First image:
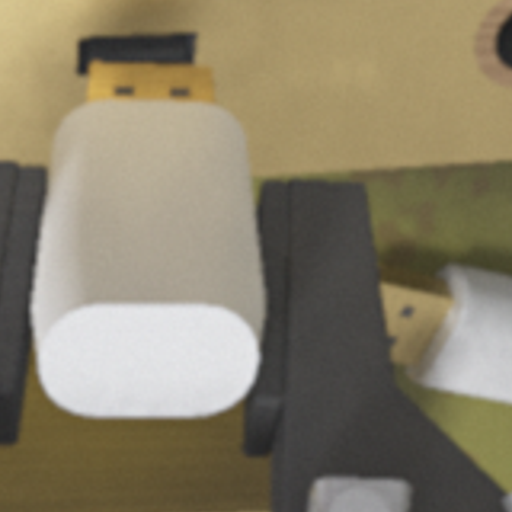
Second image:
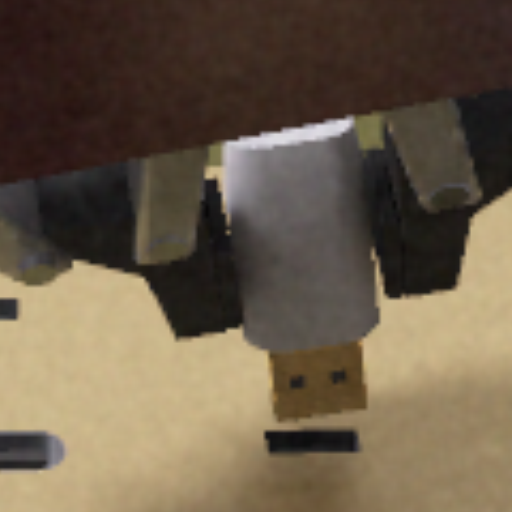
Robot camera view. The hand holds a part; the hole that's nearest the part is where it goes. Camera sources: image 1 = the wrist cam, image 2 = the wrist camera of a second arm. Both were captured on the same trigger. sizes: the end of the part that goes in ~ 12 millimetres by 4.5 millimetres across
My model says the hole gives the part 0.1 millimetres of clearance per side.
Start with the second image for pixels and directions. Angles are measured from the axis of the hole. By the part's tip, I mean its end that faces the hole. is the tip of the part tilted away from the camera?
no
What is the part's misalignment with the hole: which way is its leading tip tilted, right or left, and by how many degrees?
Right, 9 degrees
